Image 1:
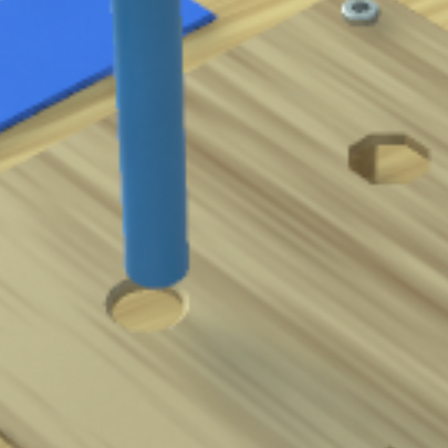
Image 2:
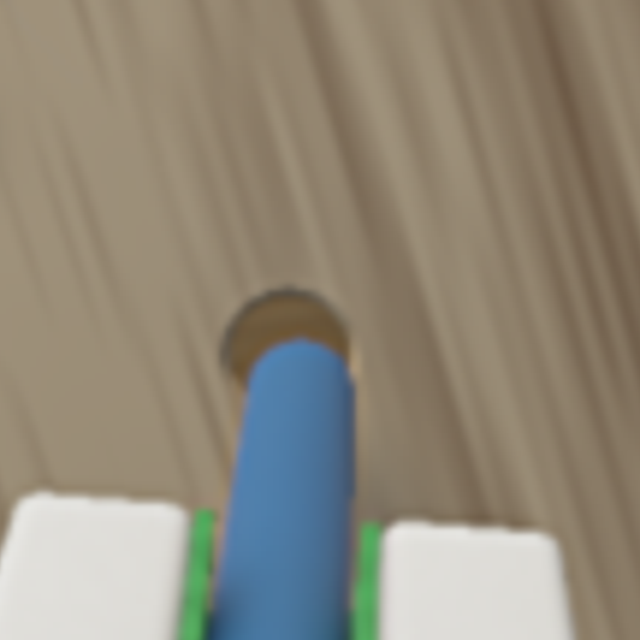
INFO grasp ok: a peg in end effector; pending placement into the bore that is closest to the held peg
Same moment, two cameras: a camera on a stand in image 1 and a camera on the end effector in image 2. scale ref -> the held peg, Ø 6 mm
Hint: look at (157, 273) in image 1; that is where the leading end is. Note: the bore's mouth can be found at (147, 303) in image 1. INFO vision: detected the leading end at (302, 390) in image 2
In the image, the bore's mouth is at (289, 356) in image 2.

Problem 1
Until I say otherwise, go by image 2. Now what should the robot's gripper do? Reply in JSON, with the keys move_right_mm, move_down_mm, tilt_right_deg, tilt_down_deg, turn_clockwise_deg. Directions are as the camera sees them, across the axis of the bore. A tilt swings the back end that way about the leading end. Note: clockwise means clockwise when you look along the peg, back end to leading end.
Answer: {"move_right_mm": -0.8, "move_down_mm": -0.8, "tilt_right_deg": 0, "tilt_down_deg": 0, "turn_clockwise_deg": 0}
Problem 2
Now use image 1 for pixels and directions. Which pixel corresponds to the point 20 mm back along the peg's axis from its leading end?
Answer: (150, 106)
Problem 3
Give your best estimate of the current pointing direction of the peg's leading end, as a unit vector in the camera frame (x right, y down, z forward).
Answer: [0.01, 0.77, 0.64]
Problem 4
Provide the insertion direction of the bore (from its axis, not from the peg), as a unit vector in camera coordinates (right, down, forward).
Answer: [0.00, 0.77, 0.64]
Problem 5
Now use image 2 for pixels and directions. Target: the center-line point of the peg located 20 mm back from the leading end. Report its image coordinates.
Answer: (292, 493)
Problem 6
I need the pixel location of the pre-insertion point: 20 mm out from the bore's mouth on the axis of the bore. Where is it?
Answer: (280, 454)
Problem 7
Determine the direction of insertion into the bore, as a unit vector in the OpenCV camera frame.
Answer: [0.05, -0.25, 0.97]
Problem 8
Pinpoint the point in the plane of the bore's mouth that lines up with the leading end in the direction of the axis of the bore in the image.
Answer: (303, 371)
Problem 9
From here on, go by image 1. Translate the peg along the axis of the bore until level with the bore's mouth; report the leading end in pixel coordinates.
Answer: (158, 306)
